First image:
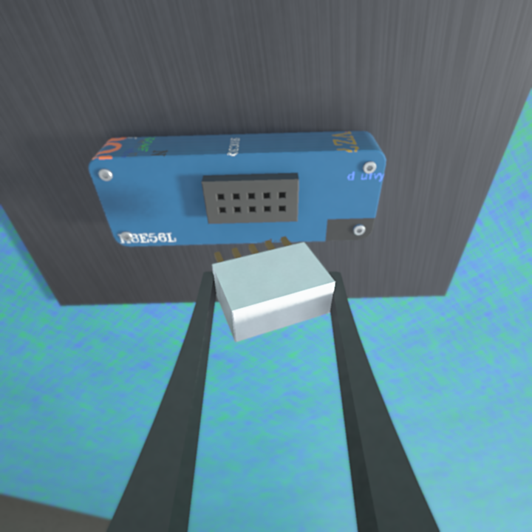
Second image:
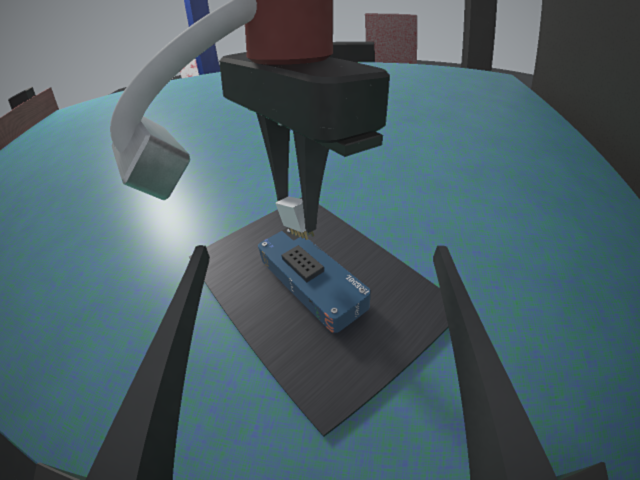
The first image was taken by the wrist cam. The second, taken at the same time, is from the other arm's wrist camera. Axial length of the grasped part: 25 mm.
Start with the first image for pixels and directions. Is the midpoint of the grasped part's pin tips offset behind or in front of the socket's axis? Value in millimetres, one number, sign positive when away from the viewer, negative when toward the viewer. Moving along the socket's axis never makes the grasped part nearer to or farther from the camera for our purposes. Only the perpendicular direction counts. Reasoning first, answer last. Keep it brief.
The first image: leading end at [251, 253], socket at [251, 203]
The second image: leading end at [302, 234], socket at [302, 260]
Let g be the gap along the axis, d the offset away from the first image's camera, and s the offset to the right in the first image
s ≈ 0.7 mm
In the first image it looks 14.4 mm out along the axis: 0.51 g + 0.86 d = 14.4
In the second image it looks 3.1 mm across the axis (right is positive): 0.91 d - 0.41 s = 3.1
Solving: g = 22.0 mm, d = 3.7 mm
=> +3.7
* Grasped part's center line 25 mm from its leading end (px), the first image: [285, 311]
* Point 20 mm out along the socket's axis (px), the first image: [249, 238]
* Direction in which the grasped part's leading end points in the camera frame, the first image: [-0.37, -0.60, 0.71]
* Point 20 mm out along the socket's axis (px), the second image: [298, 240]
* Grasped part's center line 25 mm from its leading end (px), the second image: [290, 201]
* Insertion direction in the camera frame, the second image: [0.08, 0.74, 0.67]
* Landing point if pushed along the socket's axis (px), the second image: [305, 257]
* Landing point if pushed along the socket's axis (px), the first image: [253, 212]
